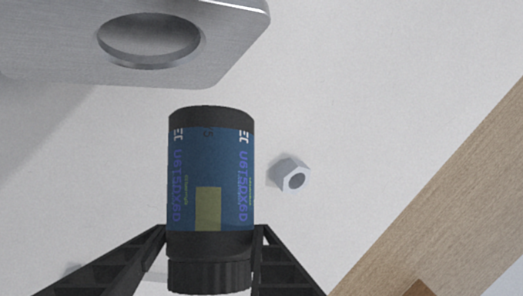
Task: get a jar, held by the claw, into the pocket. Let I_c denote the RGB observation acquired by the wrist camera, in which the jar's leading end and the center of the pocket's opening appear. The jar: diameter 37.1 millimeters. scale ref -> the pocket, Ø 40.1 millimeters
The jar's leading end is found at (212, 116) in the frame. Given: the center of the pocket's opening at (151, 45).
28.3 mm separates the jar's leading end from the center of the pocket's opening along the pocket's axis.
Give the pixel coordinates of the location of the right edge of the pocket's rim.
(201, 41)
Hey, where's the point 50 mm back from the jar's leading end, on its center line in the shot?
(210, 230)
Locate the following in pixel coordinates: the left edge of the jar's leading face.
(173, 114)
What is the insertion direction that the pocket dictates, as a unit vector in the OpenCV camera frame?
[-0.17, -0.98, 0.10]
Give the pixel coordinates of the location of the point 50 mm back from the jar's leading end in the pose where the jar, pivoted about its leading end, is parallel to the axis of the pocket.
(230, 229)
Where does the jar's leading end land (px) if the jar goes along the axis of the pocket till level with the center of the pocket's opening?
(202, 55)
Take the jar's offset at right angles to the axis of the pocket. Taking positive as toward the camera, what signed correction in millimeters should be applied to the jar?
+11.6 mm
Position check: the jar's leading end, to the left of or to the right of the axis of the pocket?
right
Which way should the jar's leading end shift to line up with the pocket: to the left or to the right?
left
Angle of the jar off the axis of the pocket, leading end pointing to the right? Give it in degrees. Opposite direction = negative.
9.5
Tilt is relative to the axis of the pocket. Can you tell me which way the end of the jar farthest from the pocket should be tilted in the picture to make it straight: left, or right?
Right
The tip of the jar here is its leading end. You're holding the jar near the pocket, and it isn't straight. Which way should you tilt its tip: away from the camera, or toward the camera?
away
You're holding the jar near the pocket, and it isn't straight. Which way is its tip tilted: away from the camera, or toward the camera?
toward
